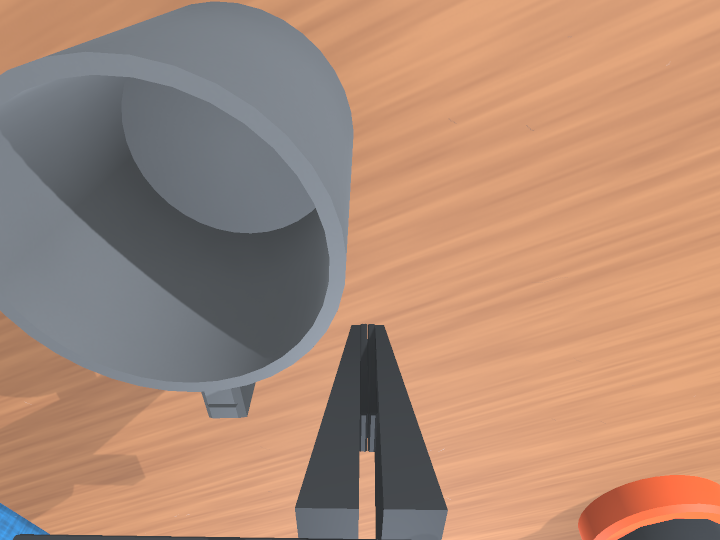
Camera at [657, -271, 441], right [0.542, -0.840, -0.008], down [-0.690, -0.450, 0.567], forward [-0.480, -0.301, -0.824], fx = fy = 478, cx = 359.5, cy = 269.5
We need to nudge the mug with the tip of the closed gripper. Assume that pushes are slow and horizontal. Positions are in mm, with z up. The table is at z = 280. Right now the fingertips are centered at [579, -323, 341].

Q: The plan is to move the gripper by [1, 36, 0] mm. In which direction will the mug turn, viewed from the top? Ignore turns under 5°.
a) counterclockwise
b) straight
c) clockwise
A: b

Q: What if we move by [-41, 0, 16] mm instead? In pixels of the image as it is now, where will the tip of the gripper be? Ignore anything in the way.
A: [291, 463]

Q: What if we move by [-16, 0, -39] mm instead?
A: [342, 295]
